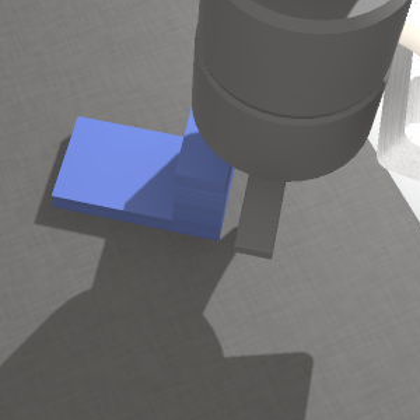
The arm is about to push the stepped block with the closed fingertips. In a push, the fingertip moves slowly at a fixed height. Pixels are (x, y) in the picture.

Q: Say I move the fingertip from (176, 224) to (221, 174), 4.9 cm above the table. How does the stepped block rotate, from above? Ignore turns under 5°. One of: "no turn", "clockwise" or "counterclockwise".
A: counterclockwise
